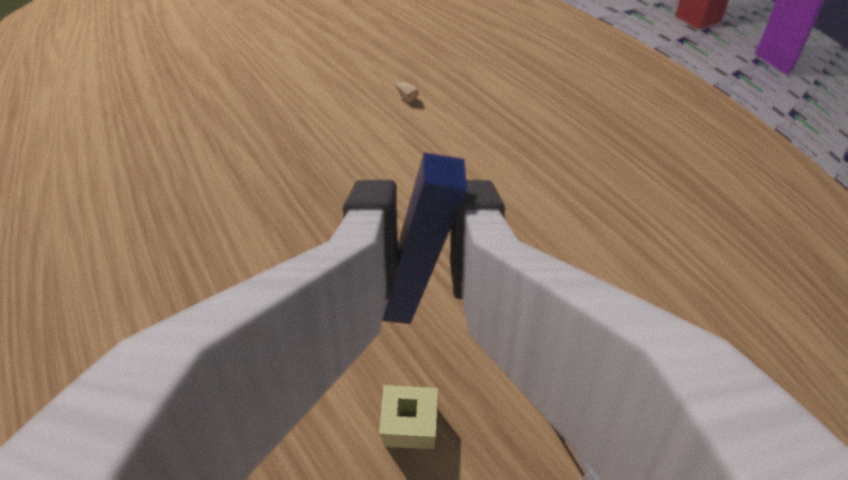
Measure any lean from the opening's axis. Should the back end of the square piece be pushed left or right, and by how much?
Left, 12°

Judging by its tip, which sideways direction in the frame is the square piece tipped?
Left

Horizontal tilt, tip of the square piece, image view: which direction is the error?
Left

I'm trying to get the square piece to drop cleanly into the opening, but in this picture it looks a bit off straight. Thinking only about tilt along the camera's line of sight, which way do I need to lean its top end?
Away from the camera

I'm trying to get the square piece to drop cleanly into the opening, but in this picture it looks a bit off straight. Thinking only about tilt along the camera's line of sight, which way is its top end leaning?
Toward the camera
